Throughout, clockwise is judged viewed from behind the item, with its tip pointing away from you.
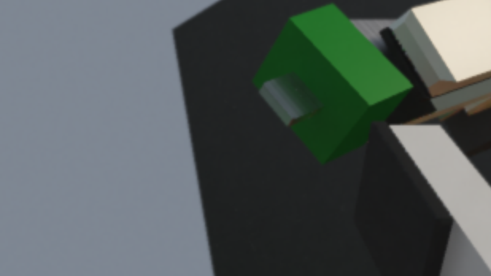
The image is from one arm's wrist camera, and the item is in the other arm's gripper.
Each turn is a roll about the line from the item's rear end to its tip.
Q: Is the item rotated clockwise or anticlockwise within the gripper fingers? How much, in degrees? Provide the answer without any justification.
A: Clockwise, 13°
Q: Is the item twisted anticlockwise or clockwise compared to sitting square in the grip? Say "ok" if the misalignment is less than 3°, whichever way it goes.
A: Clockwise
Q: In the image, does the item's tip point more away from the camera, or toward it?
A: Toward
